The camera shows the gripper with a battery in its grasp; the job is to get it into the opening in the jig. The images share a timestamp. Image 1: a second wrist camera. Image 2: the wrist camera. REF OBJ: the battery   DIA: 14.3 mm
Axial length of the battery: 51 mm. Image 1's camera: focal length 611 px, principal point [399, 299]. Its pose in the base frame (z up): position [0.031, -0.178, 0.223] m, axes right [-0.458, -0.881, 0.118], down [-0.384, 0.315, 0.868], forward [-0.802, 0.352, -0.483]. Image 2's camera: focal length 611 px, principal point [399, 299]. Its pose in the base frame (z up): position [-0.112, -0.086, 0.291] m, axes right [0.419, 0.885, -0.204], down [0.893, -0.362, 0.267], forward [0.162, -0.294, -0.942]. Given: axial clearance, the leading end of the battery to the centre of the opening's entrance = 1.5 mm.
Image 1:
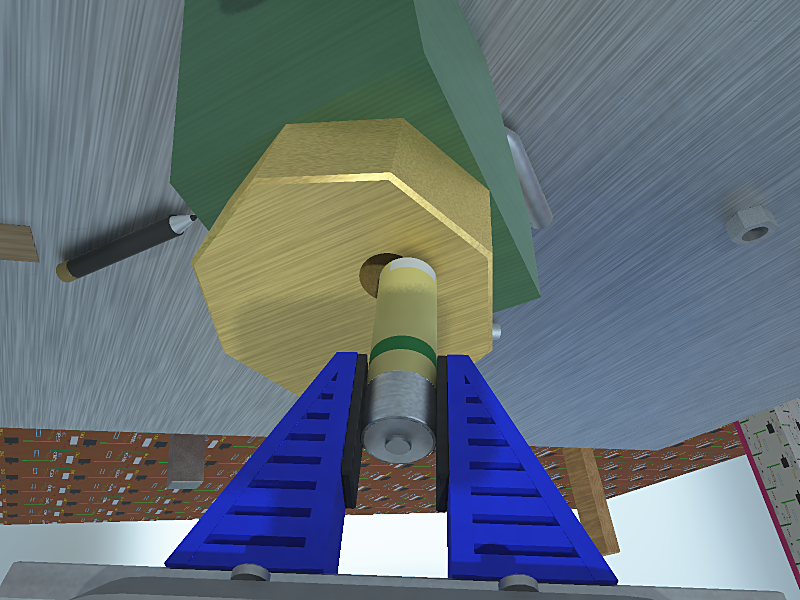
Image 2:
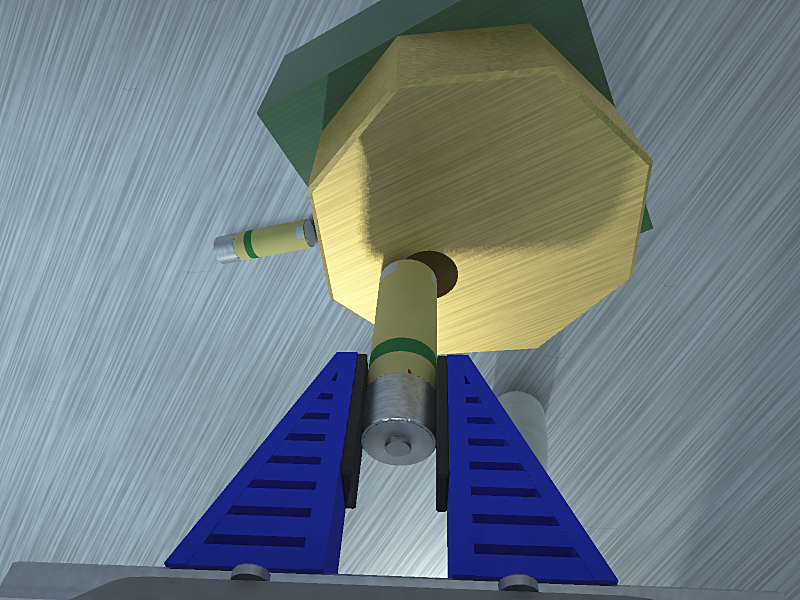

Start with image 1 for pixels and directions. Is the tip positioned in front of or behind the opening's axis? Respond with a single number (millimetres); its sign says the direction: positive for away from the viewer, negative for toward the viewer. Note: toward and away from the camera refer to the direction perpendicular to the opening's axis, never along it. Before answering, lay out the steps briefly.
Image 1: tip at [408, 280], opening at [389, 278]
Image 2: tip at [408, 281], opening at [427, 275]
Let g be the gap along the axis, d the offset away from image 1's camera, and s the offset to the right in image 1
s ≈ 4.8 mm
In image 1 it looks -0.3 mm out along the axis: 0.6 g + 0.8 d - 0.02 s = -0.3
In image 2 it looks 1.2 mm out along the axis: 0.59 g - 0.79 d - 0.15 s = 1.2
Solving: g = 1.5 mm, d = -1.3 mm
Final answer: -1.3
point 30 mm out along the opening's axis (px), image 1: [374, 361]
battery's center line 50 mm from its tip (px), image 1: [398, 441]
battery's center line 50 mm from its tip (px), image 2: [398, 443]
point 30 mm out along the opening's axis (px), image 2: [432, 359]
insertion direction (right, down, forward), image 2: [0.00, -0.62, 0.78]
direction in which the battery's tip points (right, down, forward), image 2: [0.05, -0.62, 0.78]
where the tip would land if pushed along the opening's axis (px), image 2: [408, 278]
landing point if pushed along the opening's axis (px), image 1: [408, 276]
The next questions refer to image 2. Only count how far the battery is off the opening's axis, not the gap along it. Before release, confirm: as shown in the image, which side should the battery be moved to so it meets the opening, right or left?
Right
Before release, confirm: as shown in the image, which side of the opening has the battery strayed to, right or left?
Left
